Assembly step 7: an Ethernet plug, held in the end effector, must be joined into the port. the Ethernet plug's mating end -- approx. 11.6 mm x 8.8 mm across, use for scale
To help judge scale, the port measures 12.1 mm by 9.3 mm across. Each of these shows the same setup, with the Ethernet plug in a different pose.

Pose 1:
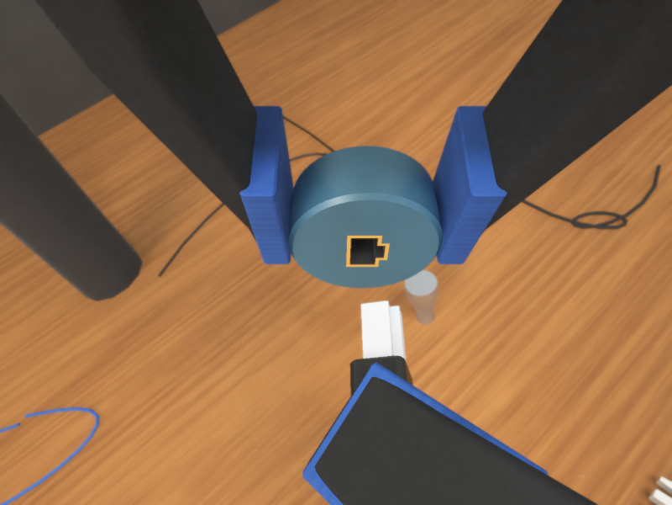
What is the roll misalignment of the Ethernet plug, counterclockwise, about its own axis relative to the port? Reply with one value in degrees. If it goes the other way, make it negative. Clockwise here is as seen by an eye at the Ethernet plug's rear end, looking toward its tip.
15

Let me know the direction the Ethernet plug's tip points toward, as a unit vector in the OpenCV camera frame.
[0.00, -0.83, 0.56]

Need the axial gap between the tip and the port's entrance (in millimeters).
15.8

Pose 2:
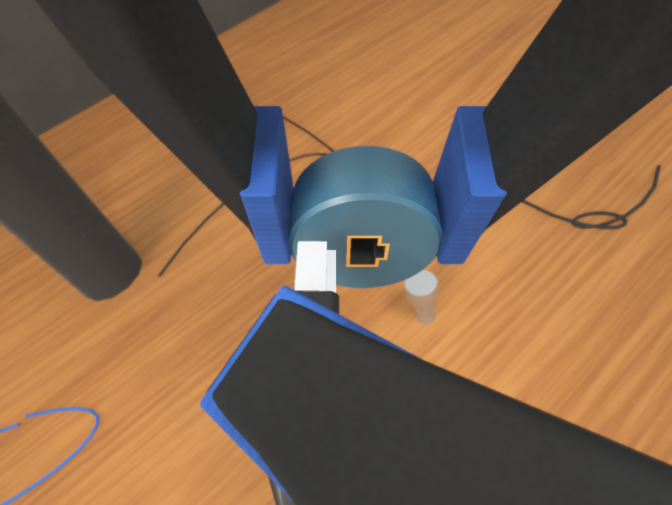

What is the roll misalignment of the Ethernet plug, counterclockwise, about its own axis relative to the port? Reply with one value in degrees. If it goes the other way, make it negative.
0

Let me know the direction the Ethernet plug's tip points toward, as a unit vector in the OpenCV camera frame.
[0.00, -0.80, 0.60]

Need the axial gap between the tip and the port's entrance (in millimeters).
7.5

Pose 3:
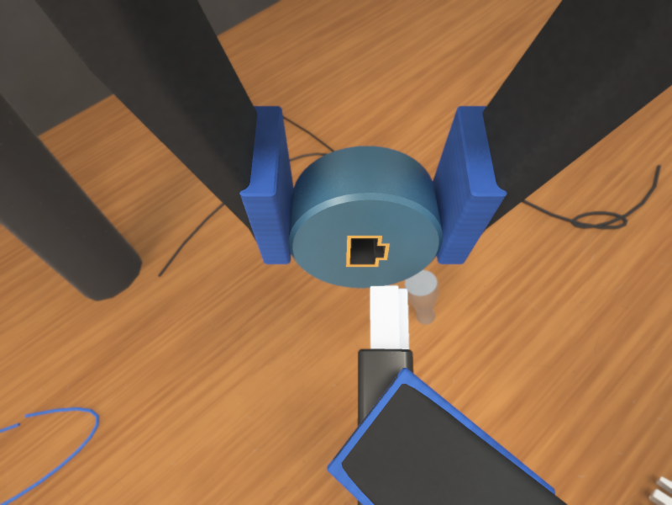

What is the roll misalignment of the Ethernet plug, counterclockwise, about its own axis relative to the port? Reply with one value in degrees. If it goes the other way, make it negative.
7

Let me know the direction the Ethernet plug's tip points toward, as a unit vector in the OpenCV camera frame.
[0.02, -0.96, 0.29]

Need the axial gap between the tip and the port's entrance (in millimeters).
12.2

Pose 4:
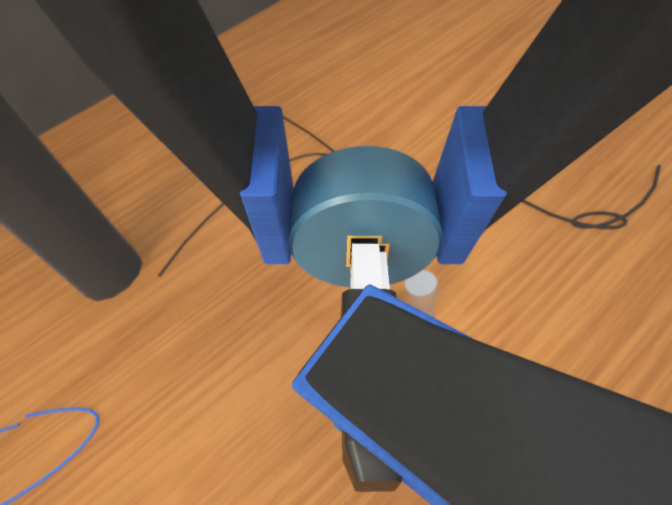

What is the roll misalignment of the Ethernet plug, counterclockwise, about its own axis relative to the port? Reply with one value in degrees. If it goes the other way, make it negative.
-1

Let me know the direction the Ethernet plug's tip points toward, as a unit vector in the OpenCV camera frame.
[-0.01, -0.80, 0.60]

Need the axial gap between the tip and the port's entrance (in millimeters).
2.9
